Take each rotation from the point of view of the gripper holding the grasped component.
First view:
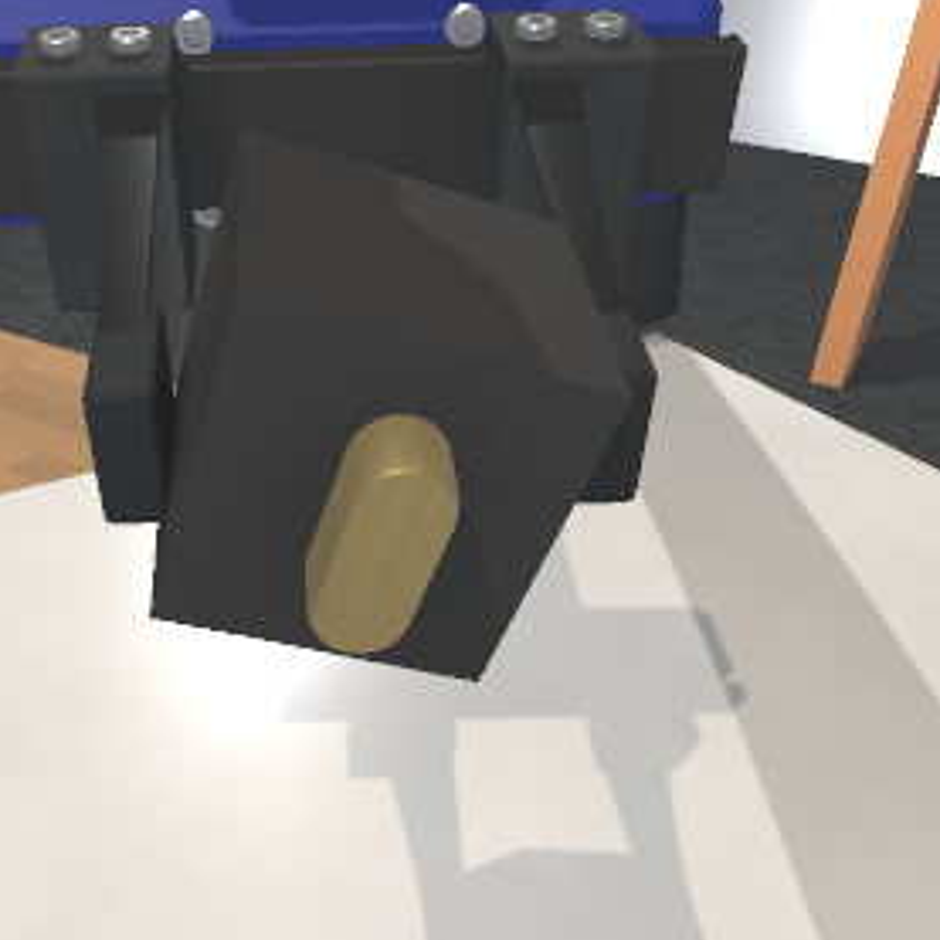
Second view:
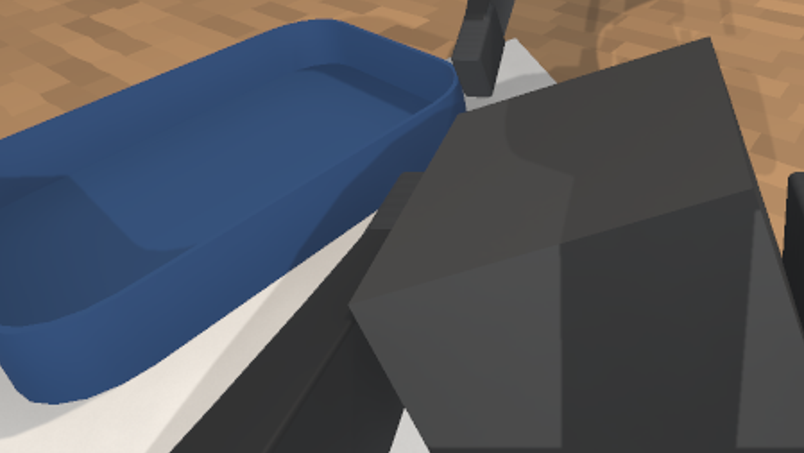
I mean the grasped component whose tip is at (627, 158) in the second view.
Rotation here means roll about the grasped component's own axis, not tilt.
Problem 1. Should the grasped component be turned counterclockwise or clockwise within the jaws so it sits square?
clockwise
